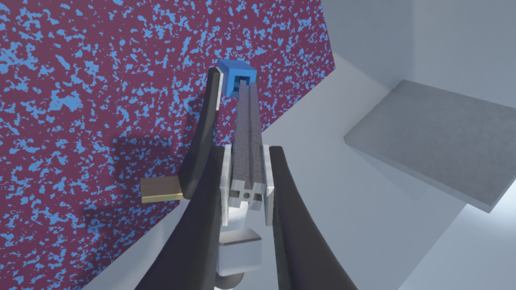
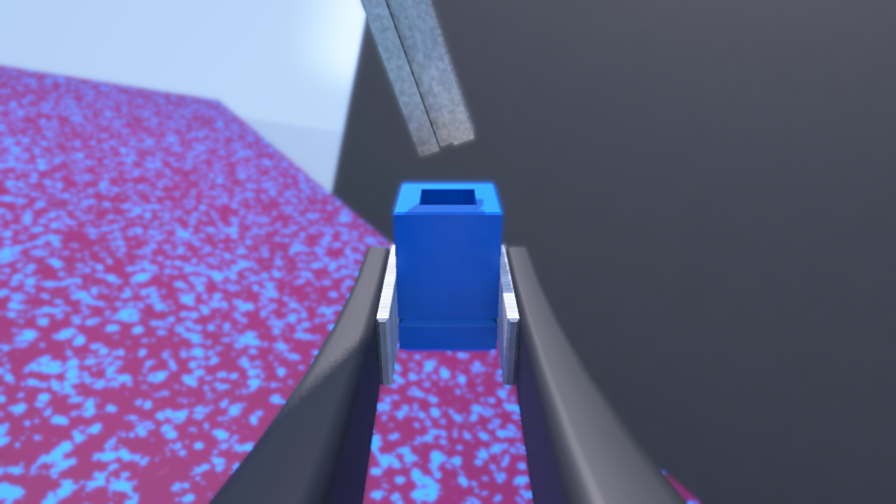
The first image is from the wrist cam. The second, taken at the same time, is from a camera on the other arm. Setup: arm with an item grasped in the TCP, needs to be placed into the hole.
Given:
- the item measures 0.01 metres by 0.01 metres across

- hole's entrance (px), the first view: [241, 84]
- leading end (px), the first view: [246, 88]
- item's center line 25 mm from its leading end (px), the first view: [246, 101]
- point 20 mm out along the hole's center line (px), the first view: [252, 93]
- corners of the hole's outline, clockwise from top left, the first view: [235, 75], [250, 76], [248, 92], [233, 91]
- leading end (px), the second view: [447, 141]
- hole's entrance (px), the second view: [448, 196]
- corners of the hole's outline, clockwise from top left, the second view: [421, 188], [474, 188], [477, 205], [418, 205]
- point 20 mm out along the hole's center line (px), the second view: [448, 86]
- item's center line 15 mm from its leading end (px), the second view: [418, 59]
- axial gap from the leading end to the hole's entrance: 10.4 mm
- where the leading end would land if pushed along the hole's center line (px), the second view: [447, 196]
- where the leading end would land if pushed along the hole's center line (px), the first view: [241, 84]
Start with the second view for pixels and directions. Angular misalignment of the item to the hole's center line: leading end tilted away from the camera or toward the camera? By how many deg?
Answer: 0.5° away
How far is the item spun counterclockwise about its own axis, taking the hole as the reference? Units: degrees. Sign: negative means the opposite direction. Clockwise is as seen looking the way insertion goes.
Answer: -1.7
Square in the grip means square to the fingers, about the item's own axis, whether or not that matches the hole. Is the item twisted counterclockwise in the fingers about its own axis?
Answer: no
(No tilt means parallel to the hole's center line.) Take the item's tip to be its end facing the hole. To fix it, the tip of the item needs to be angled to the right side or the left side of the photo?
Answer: It needs to be angled to the left side.
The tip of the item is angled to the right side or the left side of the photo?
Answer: It is angled to the right side.
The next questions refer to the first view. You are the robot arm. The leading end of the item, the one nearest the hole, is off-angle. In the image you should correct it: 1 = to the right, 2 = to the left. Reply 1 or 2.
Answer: 2
